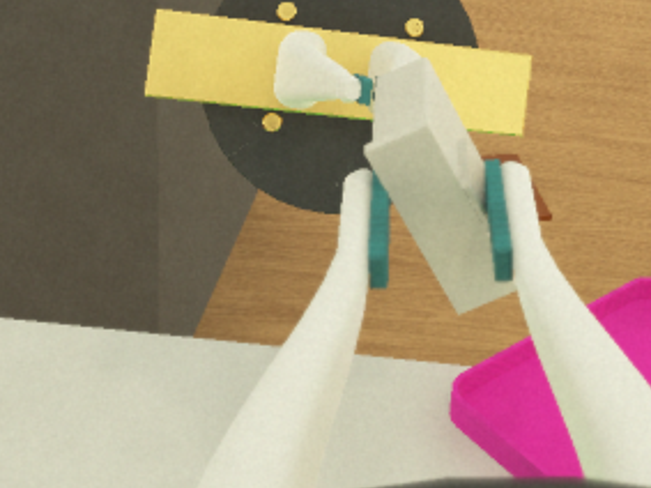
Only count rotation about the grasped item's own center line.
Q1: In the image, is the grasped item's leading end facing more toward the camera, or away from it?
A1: away
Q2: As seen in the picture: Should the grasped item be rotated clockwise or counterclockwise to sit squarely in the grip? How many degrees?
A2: clockwise, 23 degrees
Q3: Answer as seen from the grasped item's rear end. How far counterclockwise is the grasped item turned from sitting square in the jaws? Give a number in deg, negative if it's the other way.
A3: 23
